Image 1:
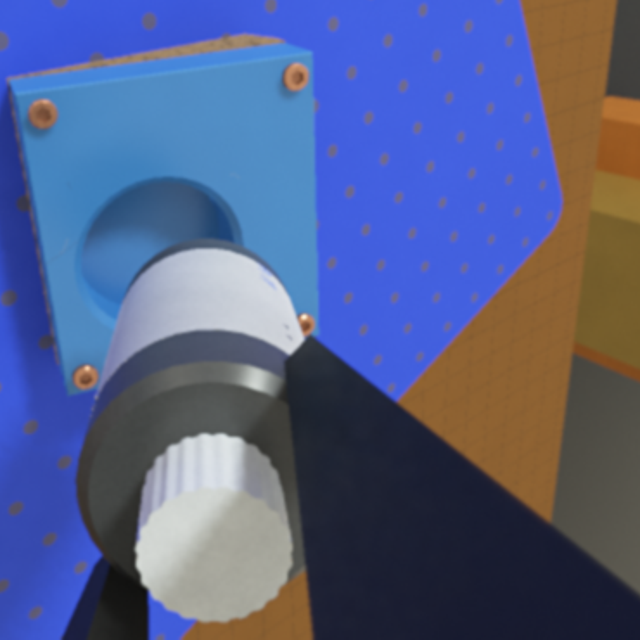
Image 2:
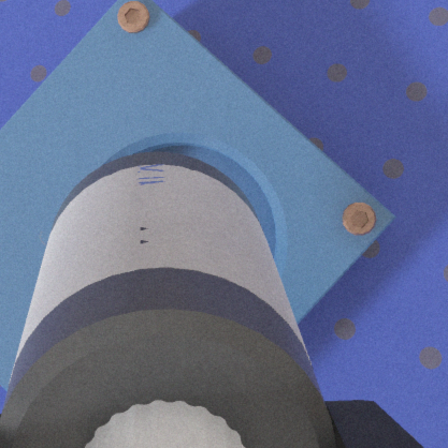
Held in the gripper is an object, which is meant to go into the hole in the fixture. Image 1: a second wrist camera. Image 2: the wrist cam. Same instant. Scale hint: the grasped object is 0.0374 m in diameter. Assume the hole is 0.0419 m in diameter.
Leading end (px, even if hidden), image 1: (206, 318)
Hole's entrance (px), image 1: (161, 260)
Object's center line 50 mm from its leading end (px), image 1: (210, 433)
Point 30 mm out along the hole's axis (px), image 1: (195, 310)
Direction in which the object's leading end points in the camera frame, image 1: [-0.01, -0.24, 0.97]
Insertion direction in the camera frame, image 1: [-0.30, -0.34, 0.89]
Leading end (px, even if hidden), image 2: (156, 251)
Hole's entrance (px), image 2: (178, 240)
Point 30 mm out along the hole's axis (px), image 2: (165, 249)
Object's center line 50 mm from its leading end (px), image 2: (162, 398)
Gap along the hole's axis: 35.7 mm
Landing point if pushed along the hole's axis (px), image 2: (172, 240)
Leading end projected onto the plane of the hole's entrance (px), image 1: (164, 256)

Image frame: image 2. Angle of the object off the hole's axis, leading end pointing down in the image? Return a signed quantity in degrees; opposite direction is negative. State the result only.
-17.4

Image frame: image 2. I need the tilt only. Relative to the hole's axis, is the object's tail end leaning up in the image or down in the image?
Down

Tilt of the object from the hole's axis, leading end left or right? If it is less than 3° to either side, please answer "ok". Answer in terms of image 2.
Left
